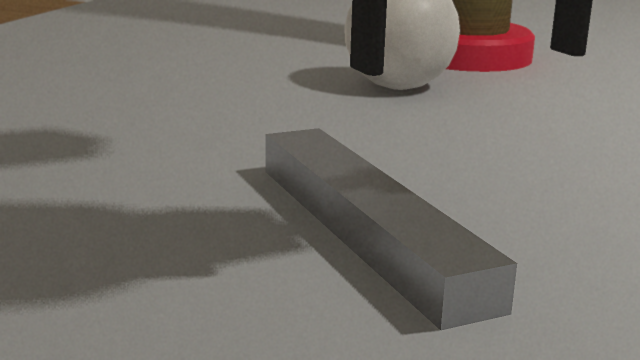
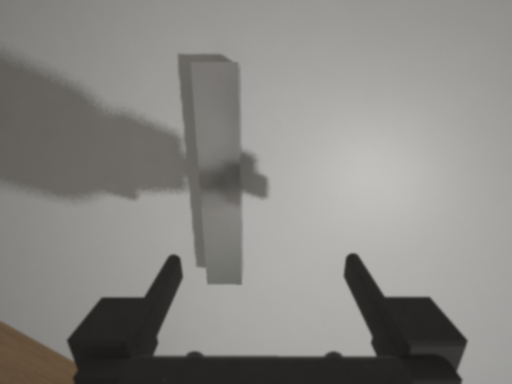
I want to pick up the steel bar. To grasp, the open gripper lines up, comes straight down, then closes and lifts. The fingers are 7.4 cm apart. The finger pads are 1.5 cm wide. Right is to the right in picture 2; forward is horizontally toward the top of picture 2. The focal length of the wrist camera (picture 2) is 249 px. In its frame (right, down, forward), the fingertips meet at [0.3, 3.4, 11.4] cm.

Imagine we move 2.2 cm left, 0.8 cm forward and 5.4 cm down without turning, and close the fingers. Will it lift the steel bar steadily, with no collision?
Yes.

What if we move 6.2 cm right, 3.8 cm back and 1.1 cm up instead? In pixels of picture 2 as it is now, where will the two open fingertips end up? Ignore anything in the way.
[314, 352] and [476, 352]

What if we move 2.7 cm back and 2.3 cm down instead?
[198, 281] and [326, 281]

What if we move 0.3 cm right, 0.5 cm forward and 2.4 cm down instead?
[200, 232] and [336, 231]

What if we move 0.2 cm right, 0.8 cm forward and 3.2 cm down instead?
[200, 220] and [330, 219]
